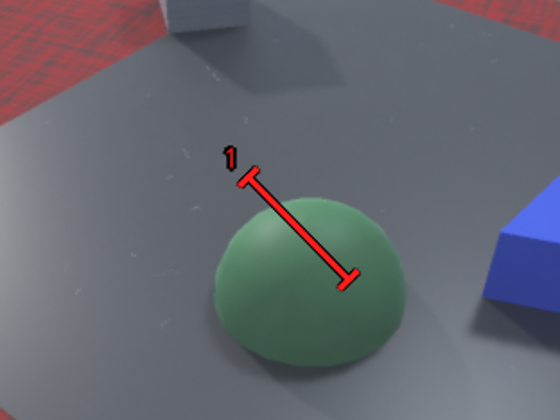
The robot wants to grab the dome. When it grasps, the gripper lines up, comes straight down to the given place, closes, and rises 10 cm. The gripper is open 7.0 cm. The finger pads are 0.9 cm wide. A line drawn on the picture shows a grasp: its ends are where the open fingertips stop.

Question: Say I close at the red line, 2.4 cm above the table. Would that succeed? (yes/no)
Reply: no
